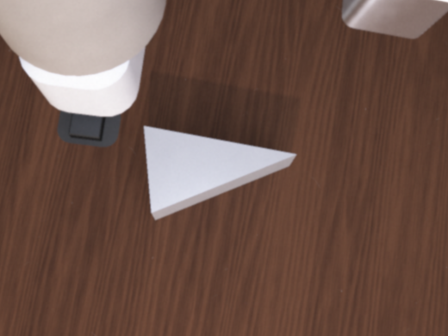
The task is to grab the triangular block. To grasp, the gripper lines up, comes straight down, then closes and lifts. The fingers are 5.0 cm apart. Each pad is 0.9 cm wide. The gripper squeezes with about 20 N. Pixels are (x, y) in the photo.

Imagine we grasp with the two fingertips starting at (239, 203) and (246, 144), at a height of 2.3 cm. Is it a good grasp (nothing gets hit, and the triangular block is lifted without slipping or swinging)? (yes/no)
yes
